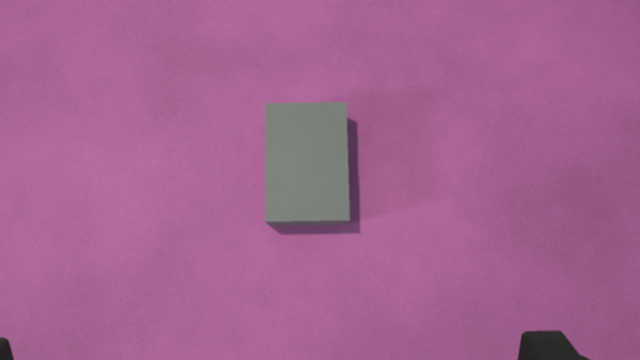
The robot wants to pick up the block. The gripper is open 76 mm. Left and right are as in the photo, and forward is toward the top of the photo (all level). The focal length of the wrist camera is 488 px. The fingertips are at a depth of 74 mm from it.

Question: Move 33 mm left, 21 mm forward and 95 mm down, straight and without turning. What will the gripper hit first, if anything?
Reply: The table

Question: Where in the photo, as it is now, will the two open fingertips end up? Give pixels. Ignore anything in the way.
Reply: (94, 247) and (311, 245)

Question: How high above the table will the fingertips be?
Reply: -20 mm
